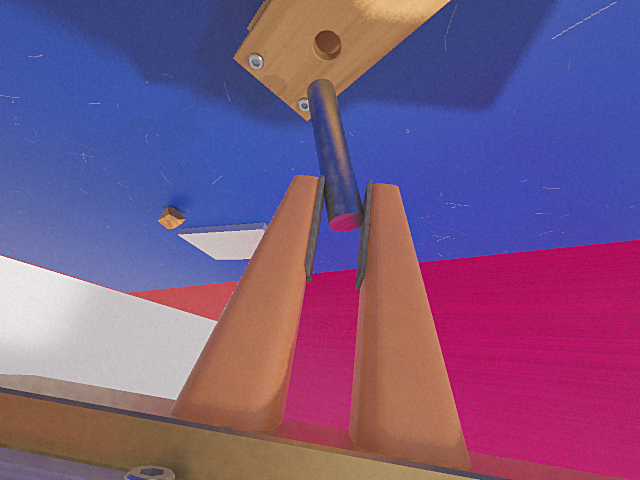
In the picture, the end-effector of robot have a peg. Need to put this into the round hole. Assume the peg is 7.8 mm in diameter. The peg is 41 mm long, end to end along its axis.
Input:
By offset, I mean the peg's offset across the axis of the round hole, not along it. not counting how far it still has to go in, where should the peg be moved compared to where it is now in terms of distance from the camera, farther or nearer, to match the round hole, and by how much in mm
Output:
nearer, 3.9 mm
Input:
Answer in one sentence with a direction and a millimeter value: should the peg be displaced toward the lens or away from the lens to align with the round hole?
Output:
It should be displaced 3.9 mm toward the lens.
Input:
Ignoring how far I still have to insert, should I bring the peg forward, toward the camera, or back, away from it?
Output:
I should bring it forward.
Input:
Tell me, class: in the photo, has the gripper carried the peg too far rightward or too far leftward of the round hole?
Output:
It has carried it too far rightward.
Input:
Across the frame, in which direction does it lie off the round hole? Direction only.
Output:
right
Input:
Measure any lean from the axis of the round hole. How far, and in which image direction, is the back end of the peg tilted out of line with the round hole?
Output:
15° to the right
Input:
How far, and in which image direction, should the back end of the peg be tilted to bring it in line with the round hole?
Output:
15° to the left
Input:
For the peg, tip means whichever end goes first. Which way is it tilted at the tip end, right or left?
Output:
left
